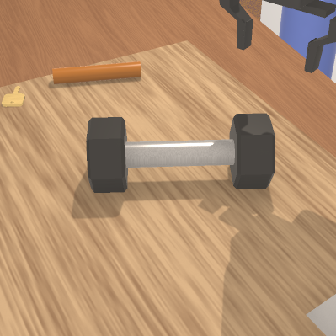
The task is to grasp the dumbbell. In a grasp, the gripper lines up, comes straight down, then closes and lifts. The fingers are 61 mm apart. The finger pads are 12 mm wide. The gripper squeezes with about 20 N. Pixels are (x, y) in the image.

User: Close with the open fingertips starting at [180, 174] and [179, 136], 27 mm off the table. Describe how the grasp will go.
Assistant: It's held firmly, and lifts cleanly.
